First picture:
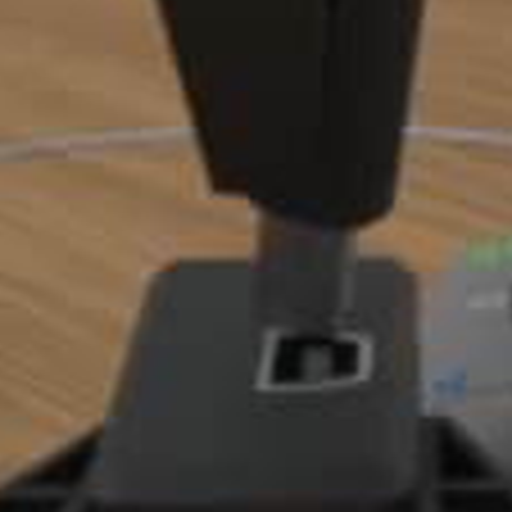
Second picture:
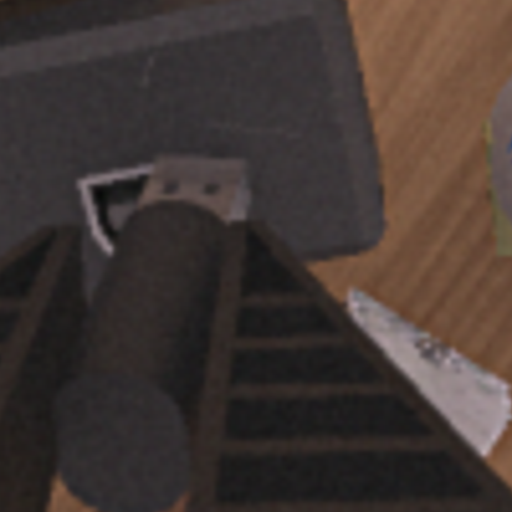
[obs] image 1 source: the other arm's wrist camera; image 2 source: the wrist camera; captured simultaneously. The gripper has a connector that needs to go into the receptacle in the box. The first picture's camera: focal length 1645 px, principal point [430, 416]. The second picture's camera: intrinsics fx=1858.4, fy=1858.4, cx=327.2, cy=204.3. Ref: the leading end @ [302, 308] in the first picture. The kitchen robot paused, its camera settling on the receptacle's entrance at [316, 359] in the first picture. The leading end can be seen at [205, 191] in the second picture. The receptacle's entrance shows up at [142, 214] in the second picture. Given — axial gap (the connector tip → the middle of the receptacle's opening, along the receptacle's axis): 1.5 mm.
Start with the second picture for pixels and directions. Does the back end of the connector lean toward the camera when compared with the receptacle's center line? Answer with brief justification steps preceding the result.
If it were straight, the connector would be seen about 20° from end-on
It's seen about 32° from end-on
Its back end leans 32 - 20 = 12° away from the camera, so its leading end points toward the camera
Answer: No

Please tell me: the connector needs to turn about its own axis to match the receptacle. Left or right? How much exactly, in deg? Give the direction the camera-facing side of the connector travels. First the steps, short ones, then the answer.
Across its leading end, its midline runs from [161, 191] to [250, 192]
Matched to the receptacle, that would run from [162, 197] to [249, 186]
So it's rolled about 10° right
Answer: Left, 10°

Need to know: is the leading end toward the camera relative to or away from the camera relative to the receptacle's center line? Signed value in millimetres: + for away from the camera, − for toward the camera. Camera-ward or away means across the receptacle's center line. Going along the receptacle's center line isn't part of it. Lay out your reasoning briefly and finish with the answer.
The second picture: leading end at [205, 191], receptacle at [142, 214]
The first picture: leading end at [302, 308], receptacle at [316, 359]
Let g be the gap along the axis, d the offset away from the second picture's camera, and s the offset to the right in the second picture
s ≈ 5.0 mm
In the second picture it looks -3.4 mm out along the axis: 0.37 g + 0.93 d - 0.04 s = -3.4
In the first picture it looks 4.5 mm out along the axis: 0.86 g - 0.26 d + 0.43 s = 4.5
Solving: g = 1.5 mm, d = -4.0 mm
Answer: -4.0

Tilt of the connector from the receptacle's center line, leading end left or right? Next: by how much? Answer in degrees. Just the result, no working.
Right, 4°

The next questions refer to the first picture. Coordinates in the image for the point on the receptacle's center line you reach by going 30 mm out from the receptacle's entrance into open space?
[295, 14]

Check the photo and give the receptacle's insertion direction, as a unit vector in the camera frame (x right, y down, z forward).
[0.01, 0.84, 0.54]

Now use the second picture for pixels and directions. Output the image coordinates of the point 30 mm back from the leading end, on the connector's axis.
[137, 393]

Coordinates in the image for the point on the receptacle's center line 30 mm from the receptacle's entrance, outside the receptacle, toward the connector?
[104, 356]

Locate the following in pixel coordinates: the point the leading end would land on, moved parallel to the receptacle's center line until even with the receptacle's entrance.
[206, 186]

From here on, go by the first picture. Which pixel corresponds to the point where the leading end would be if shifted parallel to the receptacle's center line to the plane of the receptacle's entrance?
[303, 323]

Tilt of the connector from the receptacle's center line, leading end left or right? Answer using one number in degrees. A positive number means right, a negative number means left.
-8

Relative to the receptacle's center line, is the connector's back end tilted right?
Yes
